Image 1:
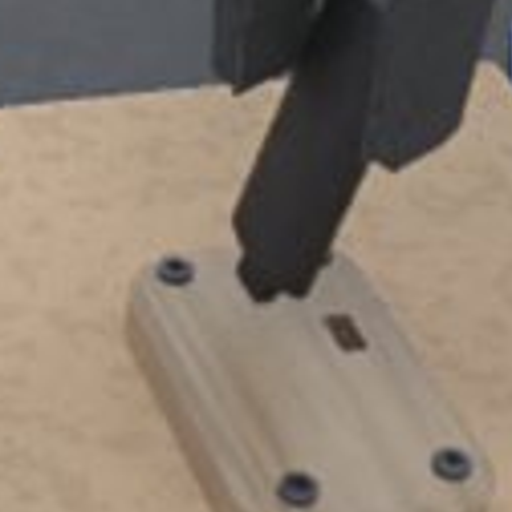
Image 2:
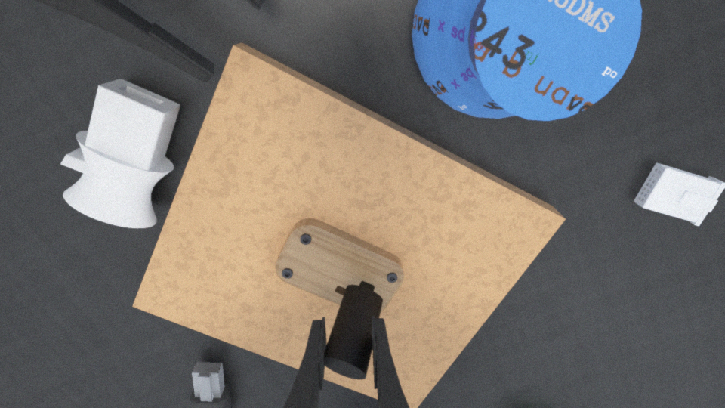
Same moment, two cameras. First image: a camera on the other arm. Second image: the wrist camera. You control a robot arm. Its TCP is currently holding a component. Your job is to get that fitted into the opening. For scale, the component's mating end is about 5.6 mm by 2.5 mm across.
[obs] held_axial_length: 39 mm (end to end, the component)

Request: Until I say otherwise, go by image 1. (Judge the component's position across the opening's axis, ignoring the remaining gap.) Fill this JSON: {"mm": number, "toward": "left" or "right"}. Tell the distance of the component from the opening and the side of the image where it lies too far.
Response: {"mm": 10.2, "toward": "left"}
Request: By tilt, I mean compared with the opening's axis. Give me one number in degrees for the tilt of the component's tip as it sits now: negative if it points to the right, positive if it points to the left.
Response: +12.9°
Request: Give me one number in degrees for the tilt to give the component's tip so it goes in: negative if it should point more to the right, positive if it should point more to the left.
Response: -12.9°
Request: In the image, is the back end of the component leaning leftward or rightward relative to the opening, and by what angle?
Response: Rightward, 12.9°
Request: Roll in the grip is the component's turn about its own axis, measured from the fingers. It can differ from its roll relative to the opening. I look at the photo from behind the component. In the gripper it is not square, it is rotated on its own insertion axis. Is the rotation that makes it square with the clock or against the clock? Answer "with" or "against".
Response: against
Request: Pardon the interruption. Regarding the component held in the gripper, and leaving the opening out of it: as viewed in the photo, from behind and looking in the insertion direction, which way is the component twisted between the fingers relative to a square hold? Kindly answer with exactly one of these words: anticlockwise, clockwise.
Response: clockwise
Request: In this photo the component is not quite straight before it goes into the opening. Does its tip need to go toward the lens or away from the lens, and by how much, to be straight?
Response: Toward the lens, 2.0°
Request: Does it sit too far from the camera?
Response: Yes.
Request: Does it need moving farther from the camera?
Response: No.
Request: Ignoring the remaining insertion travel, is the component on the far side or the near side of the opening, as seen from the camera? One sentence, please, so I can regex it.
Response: It is on the far side.
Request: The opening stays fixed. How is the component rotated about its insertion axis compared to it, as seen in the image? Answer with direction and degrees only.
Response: counterclockwise 7.2 degrees
